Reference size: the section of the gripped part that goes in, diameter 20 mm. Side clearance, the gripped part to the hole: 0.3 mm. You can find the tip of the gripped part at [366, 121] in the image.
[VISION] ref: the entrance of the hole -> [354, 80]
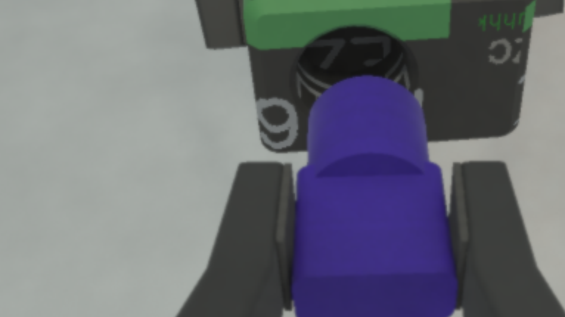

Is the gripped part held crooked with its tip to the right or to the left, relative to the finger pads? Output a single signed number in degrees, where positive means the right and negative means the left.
-2.1

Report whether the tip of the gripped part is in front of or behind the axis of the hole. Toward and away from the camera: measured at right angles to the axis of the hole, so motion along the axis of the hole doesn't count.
Behind

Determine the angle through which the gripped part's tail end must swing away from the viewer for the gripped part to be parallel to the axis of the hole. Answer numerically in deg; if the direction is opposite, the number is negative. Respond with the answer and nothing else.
0.6

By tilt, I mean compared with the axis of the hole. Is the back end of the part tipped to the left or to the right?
left

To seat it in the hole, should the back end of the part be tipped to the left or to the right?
right

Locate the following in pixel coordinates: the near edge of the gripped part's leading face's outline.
[360, 76]

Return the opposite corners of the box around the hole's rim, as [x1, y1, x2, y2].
[294, 29, 412, 126]

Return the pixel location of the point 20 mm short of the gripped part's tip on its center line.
[370, 201]

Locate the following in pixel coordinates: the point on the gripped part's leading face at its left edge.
[311, 127]

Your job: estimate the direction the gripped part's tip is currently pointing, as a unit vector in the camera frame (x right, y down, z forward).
[-0.04, -0.72, 0.70]

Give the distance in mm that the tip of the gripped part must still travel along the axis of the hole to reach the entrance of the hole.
5.5 mm

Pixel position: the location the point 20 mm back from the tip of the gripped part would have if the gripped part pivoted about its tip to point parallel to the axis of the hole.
[378, 201]

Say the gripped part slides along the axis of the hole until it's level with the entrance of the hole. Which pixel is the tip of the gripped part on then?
[363, 101]

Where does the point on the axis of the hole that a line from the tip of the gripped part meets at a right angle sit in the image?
[357, 100]

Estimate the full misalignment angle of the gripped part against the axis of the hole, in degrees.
3.5°
